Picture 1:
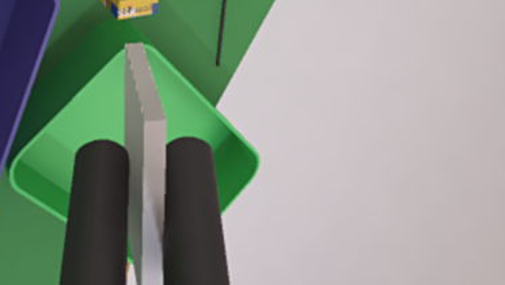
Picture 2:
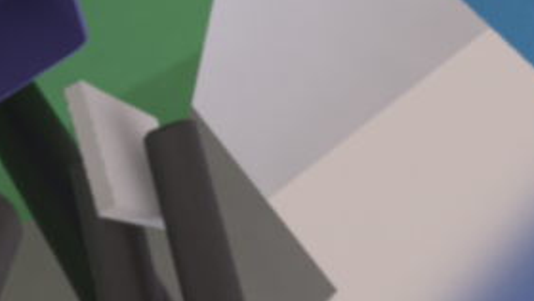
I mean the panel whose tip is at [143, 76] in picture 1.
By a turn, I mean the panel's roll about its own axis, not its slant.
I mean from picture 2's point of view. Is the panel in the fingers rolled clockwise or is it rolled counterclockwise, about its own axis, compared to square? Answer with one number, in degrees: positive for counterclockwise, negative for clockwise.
9
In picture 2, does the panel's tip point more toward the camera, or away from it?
Toward
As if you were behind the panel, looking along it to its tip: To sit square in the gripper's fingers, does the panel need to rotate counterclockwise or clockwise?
Counterclockwise
